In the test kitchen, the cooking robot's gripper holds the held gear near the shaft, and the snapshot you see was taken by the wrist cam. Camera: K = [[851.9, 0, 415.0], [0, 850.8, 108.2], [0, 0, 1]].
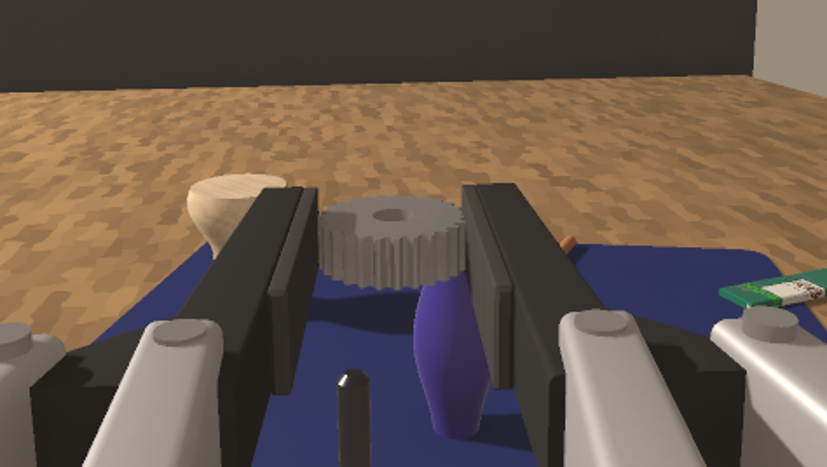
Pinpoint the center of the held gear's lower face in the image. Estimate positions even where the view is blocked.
(393, 261)
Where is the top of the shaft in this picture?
(353, 372)
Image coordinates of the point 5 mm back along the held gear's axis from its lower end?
(393, 230)
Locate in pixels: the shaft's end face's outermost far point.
(353, 368)
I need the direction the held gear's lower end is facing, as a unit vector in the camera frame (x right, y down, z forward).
[0.01, 0.98, 0.18]
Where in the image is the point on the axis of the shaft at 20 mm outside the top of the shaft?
(350, 250)
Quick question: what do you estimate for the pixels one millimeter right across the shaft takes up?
6.4
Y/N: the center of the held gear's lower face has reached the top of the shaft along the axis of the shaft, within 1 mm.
no
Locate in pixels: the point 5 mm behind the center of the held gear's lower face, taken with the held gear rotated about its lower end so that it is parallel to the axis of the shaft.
(393, 230)
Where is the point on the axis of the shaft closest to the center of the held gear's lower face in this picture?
(350, 264)
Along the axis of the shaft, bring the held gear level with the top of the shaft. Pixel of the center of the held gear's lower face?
(395, 369)
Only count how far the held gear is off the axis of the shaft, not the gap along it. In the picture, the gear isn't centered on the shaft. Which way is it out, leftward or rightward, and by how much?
Rightward, 7 mm
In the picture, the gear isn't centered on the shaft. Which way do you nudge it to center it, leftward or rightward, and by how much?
Leftward, 7 mm
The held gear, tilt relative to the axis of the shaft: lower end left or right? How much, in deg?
0.0 degrees
